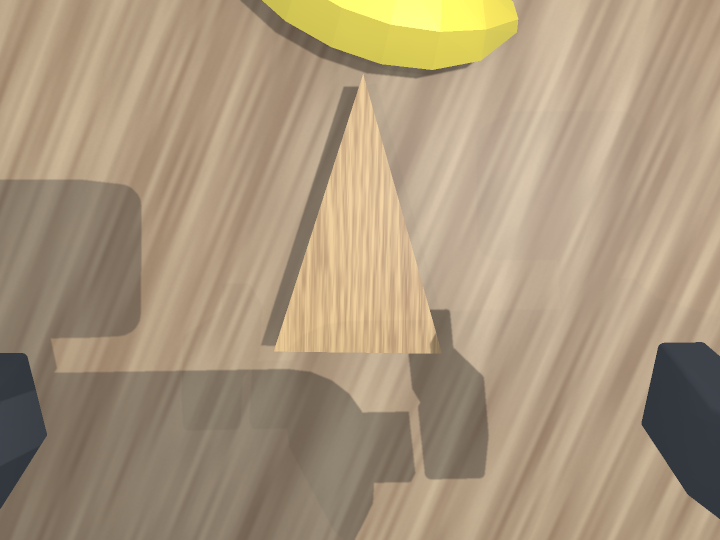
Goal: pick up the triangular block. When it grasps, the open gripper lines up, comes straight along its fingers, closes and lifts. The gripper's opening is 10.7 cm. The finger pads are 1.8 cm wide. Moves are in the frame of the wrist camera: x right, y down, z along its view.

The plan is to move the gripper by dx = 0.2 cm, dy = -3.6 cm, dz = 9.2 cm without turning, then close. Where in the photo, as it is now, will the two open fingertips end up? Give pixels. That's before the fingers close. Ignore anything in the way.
[188, 224] and [529, 220]

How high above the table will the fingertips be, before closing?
1.2 cm

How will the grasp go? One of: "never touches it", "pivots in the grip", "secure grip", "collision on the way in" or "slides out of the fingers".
secure grip
